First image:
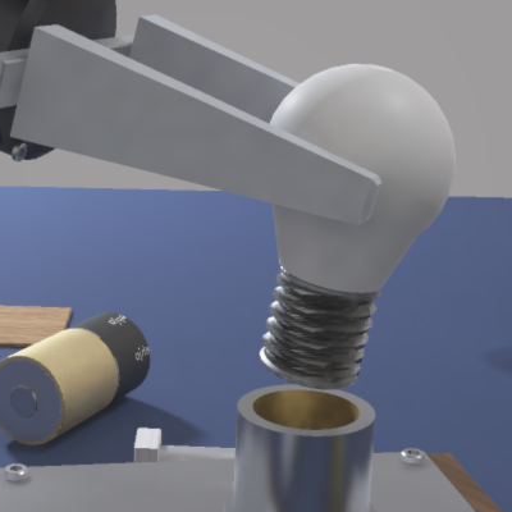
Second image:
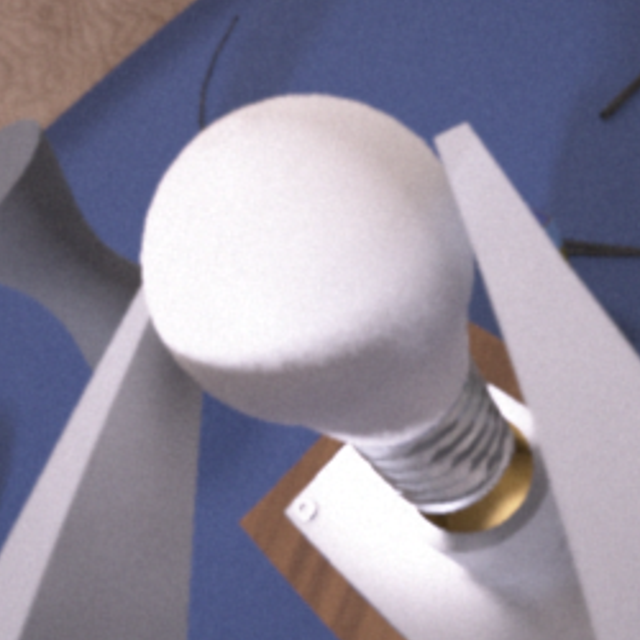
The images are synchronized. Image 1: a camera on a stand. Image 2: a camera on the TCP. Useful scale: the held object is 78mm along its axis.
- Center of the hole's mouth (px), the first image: [306, 408]
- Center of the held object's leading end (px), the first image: [307, 368]
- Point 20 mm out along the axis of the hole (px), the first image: [310, 333]
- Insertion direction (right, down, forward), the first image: [-0.04, 0.98, 0.20]
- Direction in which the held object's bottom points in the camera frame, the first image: [-0.20, 0.95, 0.26]
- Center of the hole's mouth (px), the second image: [468, 470]
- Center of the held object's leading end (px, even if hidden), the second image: [450, 455]
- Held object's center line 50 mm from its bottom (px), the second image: [324, 283]
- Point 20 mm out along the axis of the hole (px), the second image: [435, 436]
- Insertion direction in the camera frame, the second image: [0.45, 0.65, 0.61]
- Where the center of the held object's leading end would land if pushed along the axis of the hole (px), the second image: [467, 472]
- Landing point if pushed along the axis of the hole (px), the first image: [305, 408]
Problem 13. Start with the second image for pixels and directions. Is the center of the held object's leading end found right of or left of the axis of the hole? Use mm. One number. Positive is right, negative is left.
-0.3
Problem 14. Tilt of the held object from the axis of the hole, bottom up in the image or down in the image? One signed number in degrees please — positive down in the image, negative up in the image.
10
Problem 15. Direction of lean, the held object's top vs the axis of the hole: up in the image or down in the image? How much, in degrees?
Up, 10°
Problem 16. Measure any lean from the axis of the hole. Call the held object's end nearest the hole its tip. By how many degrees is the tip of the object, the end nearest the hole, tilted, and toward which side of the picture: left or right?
2° to the right
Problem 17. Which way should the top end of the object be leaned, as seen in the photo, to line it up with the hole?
Right
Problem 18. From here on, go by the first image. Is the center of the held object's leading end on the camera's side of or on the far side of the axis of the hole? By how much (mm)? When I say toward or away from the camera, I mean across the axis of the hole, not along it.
Far side, 0.4 mm
